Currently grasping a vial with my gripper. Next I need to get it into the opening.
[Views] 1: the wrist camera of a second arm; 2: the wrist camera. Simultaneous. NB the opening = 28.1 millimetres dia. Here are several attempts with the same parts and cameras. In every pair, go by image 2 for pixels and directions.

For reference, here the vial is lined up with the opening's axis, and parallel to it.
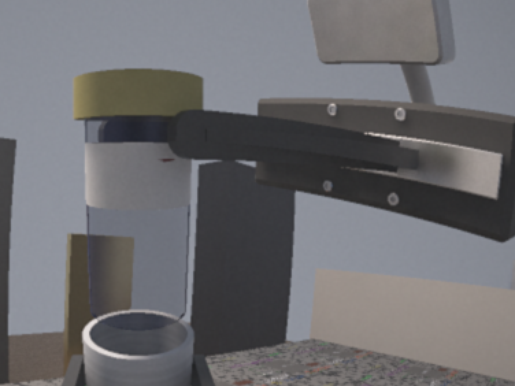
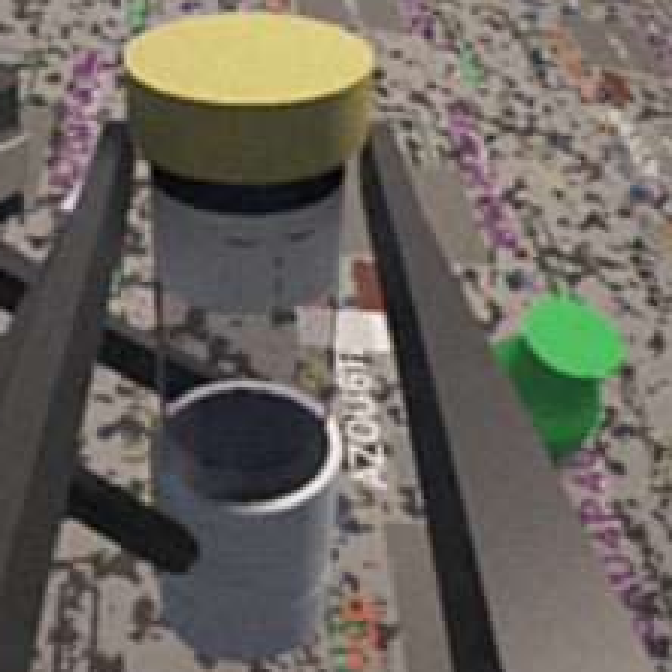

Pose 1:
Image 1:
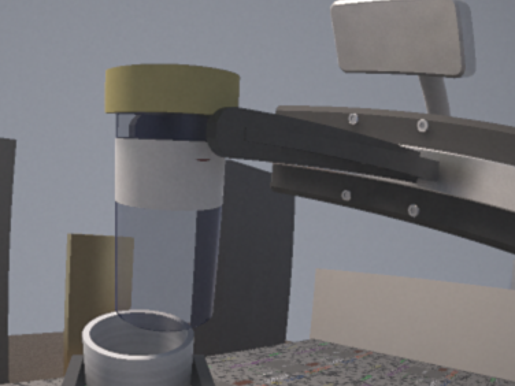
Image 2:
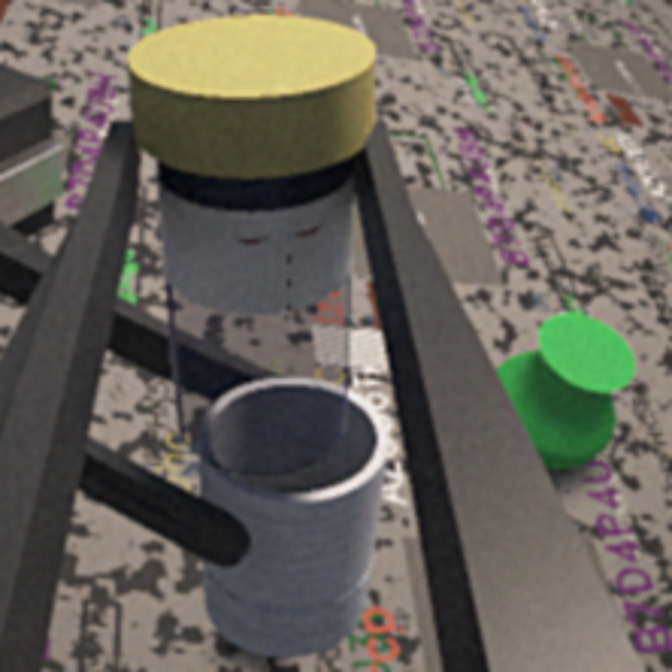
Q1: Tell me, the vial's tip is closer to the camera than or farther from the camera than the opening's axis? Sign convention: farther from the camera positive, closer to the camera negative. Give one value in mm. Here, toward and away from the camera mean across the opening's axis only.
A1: -5.1
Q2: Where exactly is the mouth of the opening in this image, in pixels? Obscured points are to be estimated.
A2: (294, 435)

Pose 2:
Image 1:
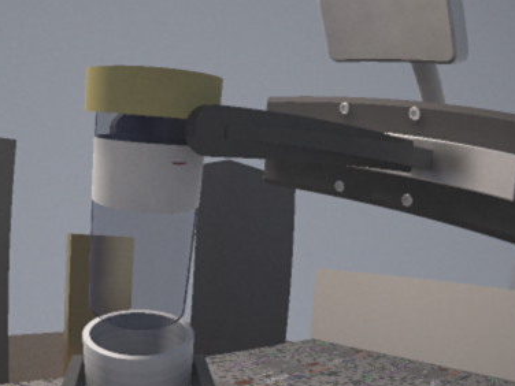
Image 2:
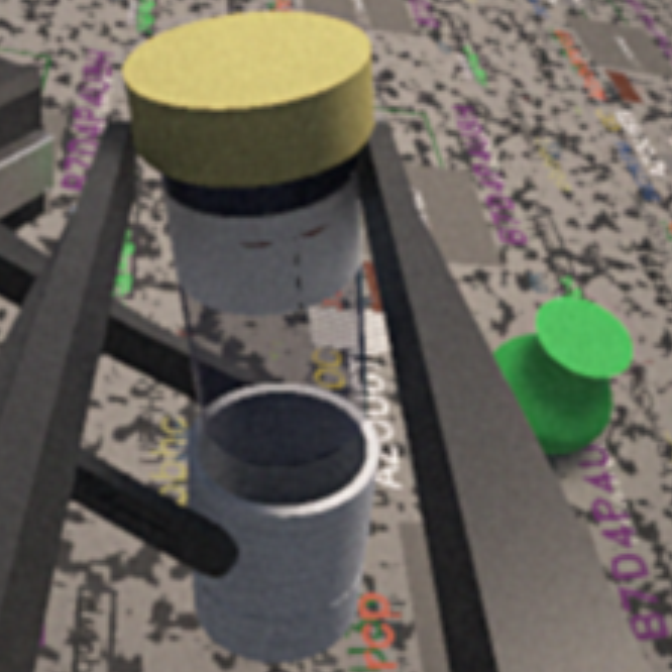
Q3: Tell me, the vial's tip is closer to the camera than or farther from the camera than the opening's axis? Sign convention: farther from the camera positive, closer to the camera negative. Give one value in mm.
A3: 0.4
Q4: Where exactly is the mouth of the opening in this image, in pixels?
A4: (283, 445)

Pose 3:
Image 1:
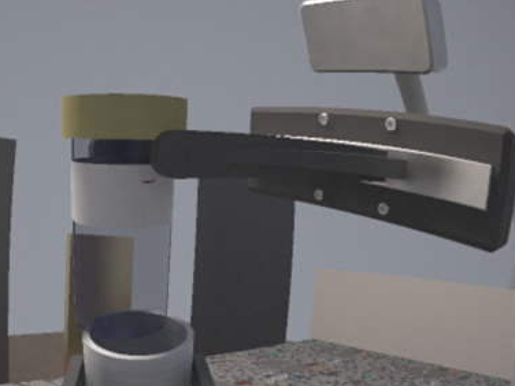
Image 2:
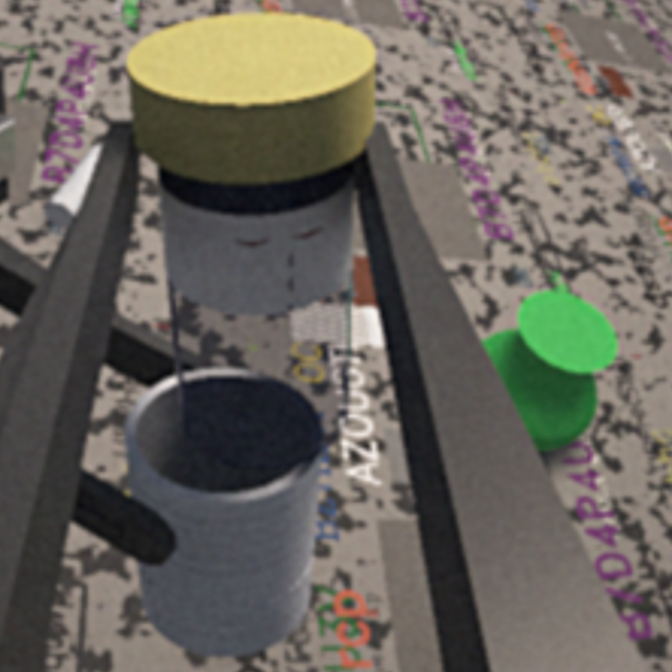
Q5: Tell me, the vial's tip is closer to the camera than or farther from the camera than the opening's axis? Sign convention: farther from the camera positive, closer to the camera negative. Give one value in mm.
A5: 1.9
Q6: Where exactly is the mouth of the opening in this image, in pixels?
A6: (223, 430)
